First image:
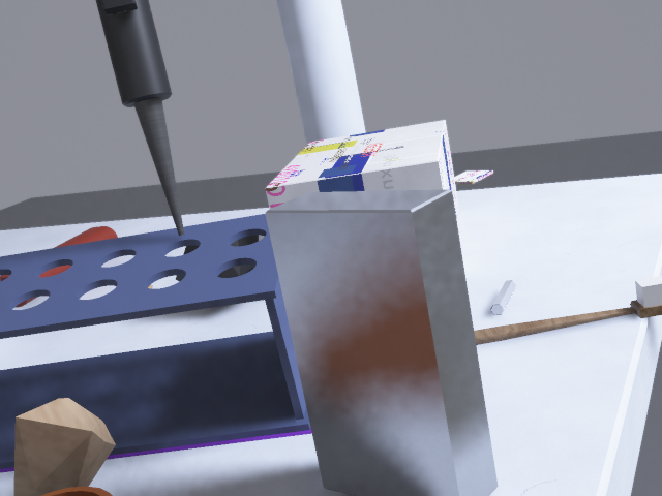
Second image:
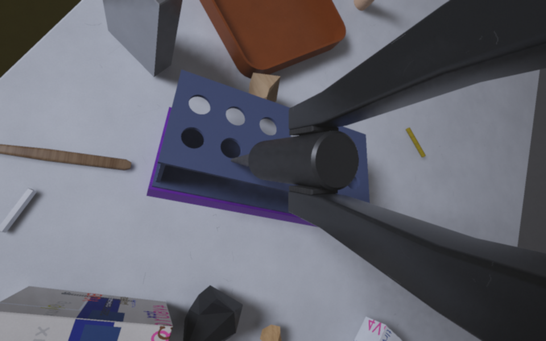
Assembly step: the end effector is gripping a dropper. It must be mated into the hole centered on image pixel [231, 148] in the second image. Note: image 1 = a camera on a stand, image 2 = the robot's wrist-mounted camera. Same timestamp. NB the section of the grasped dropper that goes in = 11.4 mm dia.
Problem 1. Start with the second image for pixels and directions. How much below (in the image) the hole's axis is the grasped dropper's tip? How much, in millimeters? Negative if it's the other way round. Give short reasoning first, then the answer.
Tip at (232,160), hole at (231,148)
Gap along the axis ≈ 1.5 mm
Pushed straight in, it lands at (231,161)
Its miss has a component of 12.9 px down in the image
Scale that way ≈ 1.32 px/mm
Offset = 12.9 / 1.32 = 9.8 mm
Final answer: 9.8
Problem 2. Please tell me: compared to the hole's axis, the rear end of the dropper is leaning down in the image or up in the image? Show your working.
Tip at (232,160)
50 mm back along its center line: (261,160)
If it were straight, that would be at (260,128)
The difference has a component of 29.1 px down in the image
At about 1.7 px/mm, that's 29.1 / 1.7 = 17.1 mm
Its rear end leans asin(17.1 / 50) = 20° that way, so its tip points up in the image
Final answer: Down
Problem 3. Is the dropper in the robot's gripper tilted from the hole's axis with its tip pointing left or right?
Left
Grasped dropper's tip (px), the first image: (181,235)
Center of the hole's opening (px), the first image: (181,247)
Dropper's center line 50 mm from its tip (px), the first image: (150,113)
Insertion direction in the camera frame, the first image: [0.20, 0.89, 0.40]
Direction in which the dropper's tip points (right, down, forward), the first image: [0.24, 0.97, 0.06]
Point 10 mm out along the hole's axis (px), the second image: (235,142)
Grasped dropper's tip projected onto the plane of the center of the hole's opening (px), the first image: (182,238)
